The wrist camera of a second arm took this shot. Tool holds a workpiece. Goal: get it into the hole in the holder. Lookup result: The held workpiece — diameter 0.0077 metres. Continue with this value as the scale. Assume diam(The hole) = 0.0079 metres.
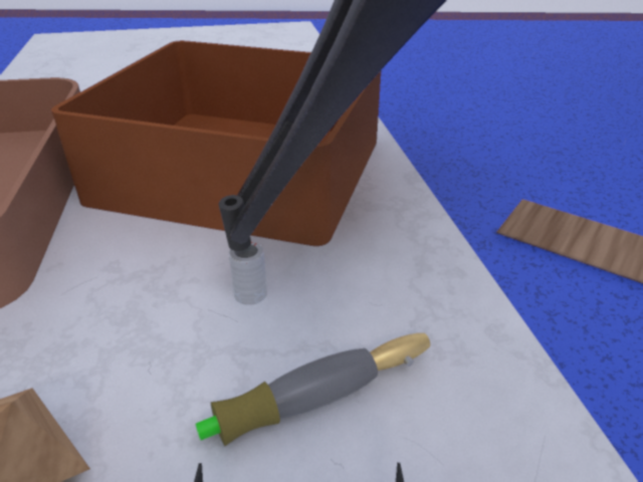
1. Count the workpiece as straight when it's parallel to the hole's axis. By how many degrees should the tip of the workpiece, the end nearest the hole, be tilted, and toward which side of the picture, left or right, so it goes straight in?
4° to the left
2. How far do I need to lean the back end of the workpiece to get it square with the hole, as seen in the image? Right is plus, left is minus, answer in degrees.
4°
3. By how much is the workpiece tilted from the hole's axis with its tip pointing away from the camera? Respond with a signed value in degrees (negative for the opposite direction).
5
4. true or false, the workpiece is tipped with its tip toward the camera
false
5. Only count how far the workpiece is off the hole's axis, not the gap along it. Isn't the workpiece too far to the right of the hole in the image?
No
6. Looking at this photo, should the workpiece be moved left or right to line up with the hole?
It should be moved right.
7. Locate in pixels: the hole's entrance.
[246, 250]
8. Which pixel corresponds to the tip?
[239, 243]
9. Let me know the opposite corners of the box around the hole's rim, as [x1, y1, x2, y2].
[234, 244, 257, 258]
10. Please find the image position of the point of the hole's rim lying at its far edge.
[245, 244]
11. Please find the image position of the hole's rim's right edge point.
[257, 249]
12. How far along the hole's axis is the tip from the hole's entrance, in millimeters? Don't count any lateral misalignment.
3.4 mm
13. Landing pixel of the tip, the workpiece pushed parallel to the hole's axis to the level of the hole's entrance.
[240, 251]
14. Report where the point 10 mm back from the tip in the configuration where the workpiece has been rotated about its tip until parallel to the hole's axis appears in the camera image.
[237, 218]
